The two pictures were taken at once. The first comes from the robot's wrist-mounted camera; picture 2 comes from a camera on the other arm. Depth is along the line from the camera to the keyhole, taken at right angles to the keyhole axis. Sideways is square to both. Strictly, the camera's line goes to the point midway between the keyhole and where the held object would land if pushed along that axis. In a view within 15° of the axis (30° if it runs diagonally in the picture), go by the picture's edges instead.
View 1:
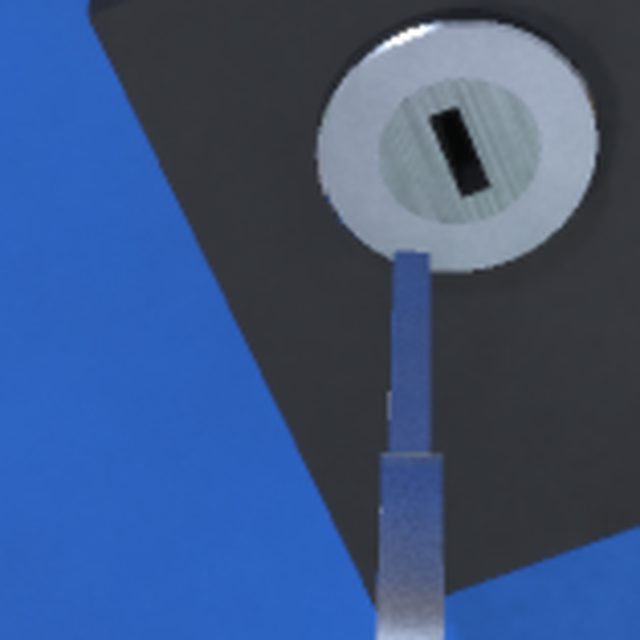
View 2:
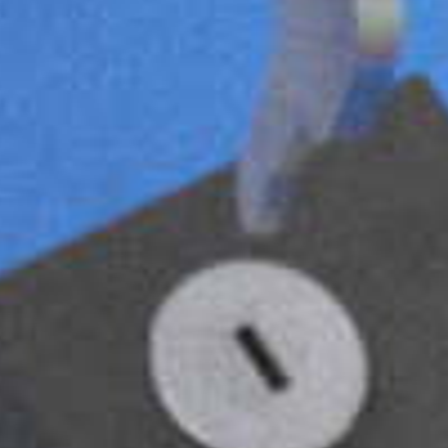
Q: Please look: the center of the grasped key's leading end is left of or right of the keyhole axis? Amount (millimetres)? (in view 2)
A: Left, 8.1 mm

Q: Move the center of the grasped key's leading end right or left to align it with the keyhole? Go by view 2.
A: Right

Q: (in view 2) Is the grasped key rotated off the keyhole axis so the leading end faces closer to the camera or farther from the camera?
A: Farther

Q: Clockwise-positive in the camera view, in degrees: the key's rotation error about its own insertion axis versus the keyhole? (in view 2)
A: 22°

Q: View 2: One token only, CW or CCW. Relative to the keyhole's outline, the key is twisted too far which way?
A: CW

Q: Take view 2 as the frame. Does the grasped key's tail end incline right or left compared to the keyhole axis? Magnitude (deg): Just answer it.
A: Left, 4°

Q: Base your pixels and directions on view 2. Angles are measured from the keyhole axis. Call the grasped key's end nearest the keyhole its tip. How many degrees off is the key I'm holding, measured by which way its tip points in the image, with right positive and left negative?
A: 4°

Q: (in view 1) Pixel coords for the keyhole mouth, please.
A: (459, 152)

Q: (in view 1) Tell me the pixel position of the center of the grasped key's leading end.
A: (410, 278)

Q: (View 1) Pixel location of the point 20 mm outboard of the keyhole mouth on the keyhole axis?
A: (491, 267)

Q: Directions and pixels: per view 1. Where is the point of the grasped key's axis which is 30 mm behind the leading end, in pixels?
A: (407, 535)

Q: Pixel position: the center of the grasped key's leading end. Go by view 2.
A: (253, 218)

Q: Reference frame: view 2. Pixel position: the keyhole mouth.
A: (261, 358)

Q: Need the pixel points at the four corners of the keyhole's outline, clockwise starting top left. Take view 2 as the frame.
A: (229, 332), (249, 321), (293, 384), (273, 395)

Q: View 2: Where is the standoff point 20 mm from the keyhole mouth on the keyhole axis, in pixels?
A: (310, 278)

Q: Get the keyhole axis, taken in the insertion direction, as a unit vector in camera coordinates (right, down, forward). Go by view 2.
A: [-0.22, 0.38, 0.90]

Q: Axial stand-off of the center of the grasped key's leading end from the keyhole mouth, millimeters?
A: 27.4 mm

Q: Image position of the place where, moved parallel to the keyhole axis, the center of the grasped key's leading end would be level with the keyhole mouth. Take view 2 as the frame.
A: (192, 335)

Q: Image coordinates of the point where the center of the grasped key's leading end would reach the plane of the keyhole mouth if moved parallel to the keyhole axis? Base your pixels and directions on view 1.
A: (377, 117)
